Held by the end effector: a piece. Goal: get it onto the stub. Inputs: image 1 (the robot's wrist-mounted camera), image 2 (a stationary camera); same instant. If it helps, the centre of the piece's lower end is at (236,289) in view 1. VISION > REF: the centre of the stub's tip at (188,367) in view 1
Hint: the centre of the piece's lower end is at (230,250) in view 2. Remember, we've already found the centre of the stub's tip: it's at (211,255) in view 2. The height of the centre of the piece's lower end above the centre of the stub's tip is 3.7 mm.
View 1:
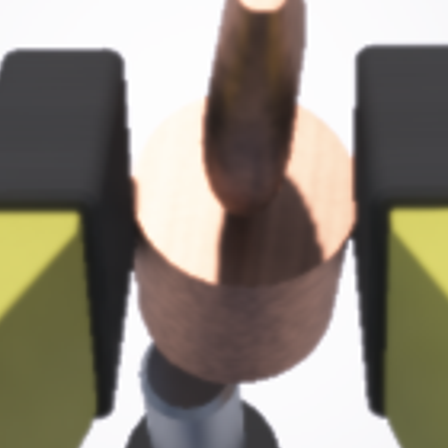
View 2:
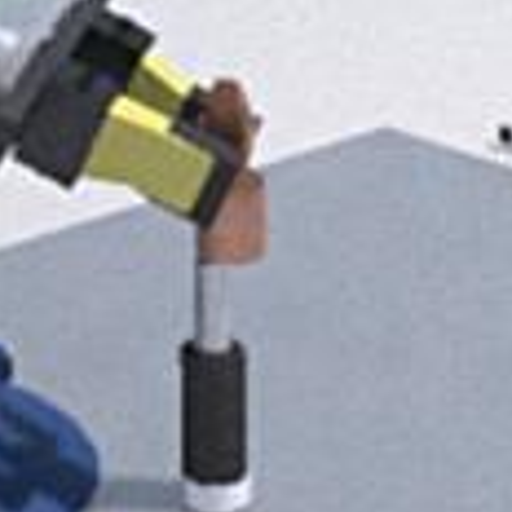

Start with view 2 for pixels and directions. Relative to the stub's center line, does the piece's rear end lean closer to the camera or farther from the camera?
closer
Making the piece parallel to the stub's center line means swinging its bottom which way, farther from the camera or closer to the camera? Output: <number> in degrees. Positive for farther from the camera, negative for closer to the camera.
-4
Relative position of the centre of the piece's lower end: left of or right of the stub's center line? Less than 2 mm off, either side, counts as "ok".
right
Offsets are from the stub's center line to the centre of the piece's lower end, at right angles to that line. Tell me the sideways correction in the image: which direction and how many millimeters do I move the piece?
Left, 5.0 mm
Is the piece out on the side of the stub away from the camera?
No
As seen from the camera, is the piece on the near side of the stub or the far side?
near
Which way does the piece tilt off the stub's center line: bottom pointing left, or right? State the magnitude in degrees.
right, 1°
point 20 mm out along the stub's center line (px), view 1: (174,263)
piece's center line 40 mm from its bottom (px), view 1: (261,23)
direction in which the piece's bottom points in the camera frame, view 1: [-0.04, 0.63, 0.77]
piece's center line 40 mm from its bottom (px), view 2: (227,100)
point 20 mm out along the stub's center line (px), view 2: (210,179)
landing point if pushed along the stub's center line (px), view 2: (231,264)
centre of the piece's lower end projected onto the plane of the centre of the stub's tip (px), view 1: (237,307)
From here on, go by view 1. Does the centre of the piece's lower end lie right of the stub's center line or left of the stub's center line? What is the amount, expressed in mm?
right, 5.0 mm
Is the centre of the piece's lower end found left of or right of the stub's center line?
right
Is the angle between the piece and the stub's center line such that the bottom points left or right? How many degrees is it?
left, 4°
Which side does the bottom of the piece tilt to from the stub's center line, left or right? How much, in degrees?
left, 4°
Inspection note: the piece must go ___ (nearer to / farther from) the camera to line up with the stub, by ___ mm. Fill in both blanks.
Nearer to, 5.3 mm
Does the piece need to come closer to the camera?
Yes.
